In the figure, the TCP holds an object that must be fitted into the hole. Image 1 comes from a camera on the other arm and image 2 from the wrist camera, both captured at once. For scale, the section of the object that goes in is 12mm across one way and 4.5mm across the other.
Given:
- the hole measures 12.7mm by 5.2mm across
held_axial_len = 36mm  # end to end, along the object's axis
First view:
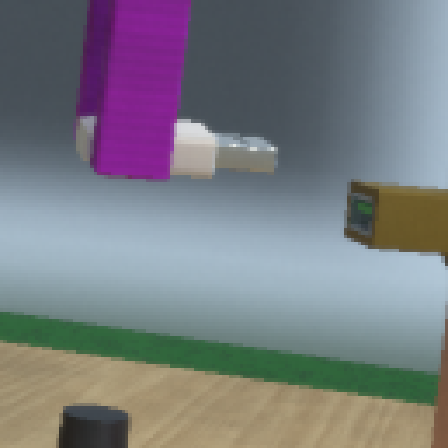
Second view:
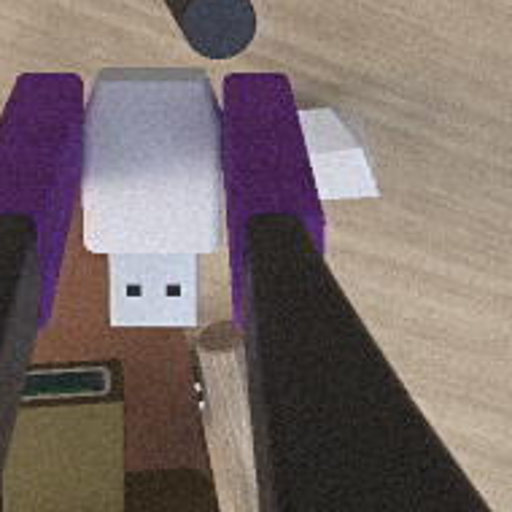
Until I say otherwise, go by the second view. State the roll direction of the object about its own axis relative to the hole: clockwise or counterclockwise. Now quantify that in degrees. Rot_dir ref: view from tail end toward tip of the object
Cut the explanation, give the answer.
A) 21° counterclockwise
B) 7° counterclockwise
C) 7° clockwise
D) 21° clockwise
C
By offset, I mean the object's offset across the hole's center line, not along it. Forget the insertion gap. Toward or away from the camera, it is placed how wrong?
Too much toward the camera
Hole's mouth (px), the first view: [360, 213]
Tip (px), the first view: [268, 155]
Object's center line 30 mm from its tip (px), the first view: [112, 141]
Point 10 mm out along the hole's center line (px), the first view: [307, 208]
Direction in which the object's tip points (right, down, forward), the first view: [0.98, 0.09, 0.17]
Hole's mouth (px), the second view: [61, 383]
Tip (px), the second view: [154, 319]
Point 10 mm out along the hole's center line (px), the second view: [60, 323]
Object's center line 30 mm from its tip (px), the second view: [152, 116]
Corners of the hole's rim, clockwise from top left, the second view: [19, 375], [104, 370], [105, 391], [18, 397]
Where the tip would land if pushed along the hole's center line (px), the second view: [154, 413]
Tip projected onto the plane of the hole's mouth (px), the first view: [345, 162]
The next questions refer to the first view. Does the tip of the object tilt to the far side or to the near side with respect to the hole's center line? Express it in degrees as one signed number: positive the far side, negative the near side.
0
